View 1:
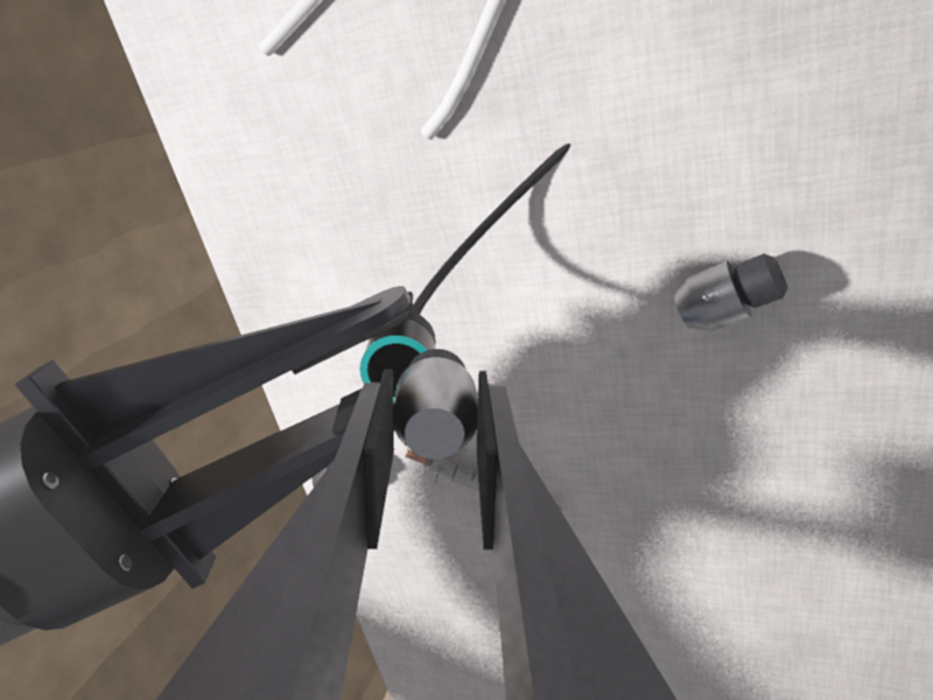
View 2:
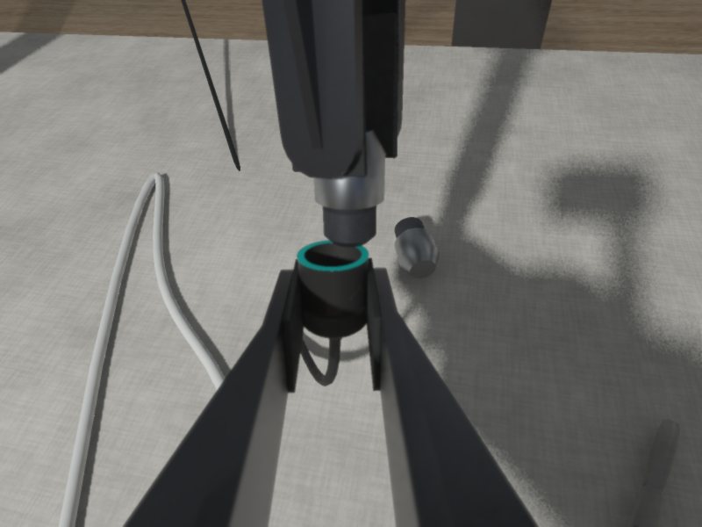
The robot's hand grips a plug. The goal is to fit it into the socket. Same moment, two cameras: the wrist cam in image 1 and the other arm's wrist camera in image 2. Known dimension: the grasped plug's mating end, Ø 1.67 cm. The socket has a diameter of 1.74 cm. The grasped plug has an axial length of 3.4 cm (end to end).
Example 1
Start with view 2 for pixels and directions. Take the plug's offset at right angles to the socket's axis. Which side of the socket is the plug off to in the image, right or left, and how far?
Right, 5.4 mm
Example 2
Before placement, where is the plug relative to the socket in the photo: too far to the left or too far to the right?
It's too far to the right.
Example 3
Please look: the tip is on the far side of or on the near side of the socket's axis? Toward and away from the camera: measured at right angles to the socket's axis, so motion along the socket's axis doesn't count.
Far side
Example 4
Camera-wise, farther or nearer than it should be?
Farther
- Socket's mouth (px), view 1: (397, 370)
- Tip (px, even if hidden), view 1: (437, 371)
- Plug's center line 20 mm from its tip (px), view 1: (436, 405)
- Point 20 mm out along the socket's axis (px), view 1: (391, 404)
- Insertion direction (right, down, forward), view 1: [-0.02, -0.40, 0.92]
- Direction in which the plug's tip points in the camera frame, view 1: [-0.02, -0.40, 0.92]
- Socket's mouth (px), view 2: (332, 254)
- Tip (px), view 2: (350, 239)
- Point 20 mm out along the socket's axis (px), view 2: (330, 189)
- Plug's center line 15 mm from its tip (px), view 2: (349, 194)
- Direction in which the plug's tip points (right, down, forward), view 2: [0.01, 0.90, 0.44]
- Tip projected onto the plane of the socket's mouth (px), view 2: (350, 240)
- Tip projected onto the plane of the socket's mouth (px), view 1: (437, 371)
